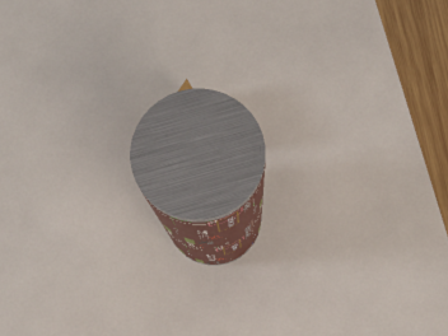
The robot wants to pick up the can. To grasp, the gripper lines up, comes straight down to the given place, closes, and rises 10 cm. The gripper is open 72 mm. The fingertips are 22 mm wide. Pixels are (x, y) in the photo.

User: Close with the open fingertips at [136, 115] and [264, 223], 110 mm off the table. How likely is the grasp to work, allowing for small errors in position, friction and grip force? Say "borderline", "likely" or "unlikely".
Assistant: likely
